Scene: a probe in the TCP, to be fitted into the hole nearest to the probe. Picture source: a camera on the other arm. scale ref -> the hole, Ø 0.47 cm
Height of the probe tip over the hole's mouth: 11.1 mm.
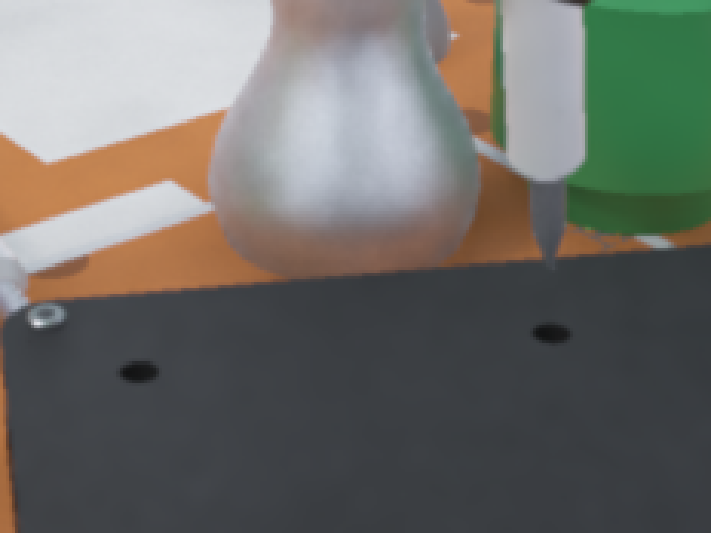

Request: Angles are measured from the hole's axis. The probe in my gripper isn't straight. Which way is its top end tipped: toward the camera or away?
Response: Toward the camera.
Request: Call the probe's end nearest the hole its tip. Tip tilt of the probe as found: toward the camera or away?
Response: As found, the tip is tilted 10° away from the camera.
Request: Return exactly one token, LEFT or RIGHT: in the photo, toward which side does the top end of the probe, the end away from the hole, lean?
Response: LEFT
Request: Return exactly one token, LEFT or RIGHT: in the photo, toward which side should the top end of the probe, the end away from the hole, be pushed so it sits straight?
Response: RIGHT
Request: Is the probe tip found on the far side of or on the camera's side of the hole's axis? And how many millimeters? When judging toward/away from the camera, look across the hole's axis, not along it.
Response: 3.7 mm to the camera's side
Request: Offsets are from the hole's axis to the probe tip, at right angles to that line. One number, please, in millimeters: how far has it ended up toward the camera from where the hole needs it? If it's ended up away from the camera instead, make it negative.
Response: +3.7 mm
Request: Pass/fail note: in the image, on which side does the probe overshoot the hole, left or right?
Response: Left
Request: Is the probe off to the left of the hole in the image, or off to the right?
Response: It's off to the left.
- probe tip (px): (549, 267)
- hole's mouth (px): (551, 333)
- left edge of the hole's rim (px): (531, 332)
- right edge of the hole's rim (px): (571, 334)
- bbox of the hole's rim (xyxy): [532, 323, 571, 343]
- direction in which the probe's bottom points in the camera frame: [0.05, 0.81, 0.58]
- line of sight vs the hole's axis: 59°
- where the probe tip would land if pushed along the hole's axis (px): (544, 349)
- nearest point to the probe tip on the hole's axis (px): (556, 252)
